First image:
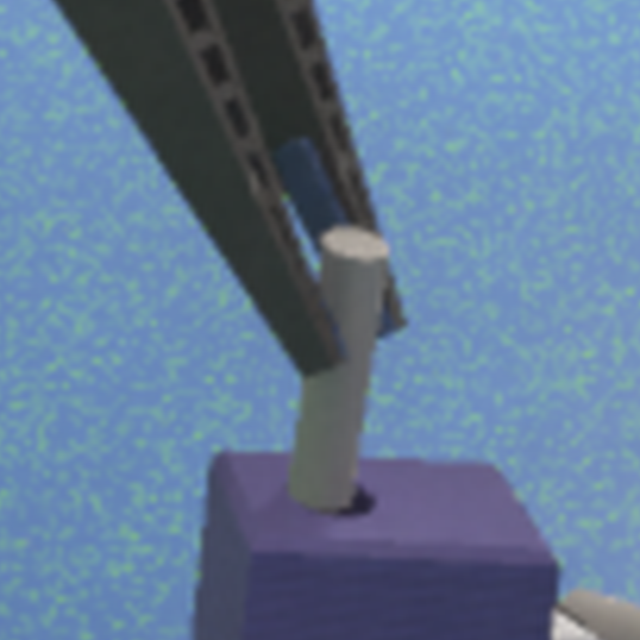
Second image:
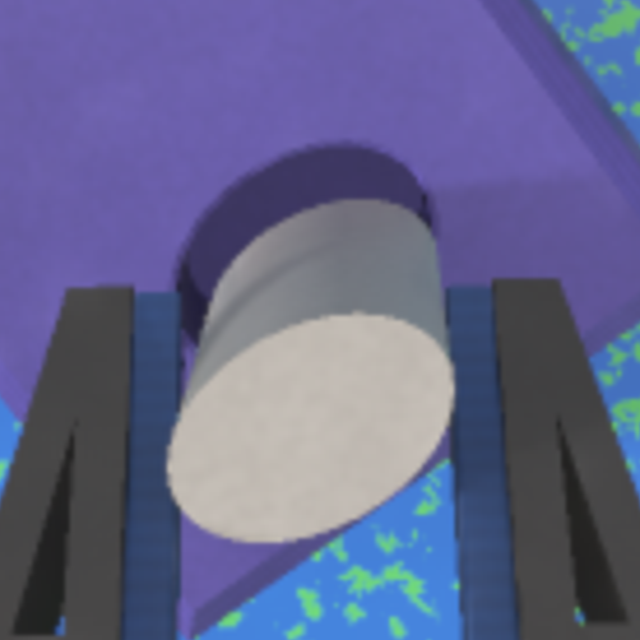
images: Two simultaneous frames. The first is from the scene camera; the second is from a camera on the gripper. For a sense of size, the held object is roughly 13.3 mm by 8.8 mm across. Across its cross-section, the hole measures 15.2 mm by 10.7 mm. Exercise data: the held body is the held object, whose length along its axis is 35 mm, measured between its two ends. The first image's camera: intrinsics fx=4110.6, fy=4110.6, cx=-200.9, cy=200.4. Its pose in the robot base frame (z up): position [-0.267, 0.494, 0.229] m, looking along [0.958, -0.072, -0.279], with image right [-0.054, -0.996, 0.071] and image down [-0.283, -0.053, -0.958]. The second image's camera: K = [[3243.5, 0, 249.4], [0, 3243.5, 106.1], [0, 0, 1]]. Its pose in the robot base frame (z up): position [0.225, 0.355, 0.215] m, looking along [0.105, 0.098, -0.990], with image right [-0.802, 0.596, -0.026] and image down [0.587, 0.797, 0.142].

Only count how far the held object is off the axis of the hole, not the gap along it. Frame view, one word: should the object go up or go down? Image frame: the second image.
up
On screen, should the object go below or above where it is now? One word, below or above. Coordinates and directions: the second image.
above
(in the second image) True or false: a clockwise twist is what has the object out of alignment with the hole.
True
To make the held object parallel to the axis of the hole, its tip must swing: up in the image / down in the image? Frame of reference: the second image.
up
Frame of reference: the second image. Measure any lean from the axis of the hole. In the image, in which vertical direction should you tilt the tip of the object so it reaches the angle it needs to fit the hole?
Up
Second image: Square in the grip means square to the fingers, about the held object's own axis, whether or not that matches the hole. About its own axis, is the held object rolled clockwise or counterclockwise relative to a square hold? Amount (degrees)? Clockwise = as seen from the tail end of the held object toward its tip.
counterclockwise, 28°
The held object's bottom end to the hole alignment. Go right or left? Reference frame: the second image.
left
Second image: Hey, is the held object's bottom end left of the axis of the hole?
no
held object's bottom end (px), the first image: [319, 493]
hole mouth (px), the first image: [333, 496]
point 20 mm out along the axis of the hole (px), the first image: [349, 354]
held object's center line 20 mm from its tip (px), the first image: [340, 352]
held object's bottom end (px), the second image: [322, 291]
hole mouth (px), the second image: [303, 261]
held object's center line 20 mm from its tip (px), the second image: [316, 362]
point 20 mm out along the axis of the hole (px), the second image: [299, 339]
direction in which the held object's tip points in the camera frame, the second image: [0.04, -0.11, 0.99]
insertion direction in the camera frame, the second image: [0.03, -0.14, 0.99]
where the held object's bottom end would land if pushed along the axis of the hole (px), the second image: [322, 290]
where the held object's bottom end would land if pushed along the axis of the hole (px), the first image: [319, 495]
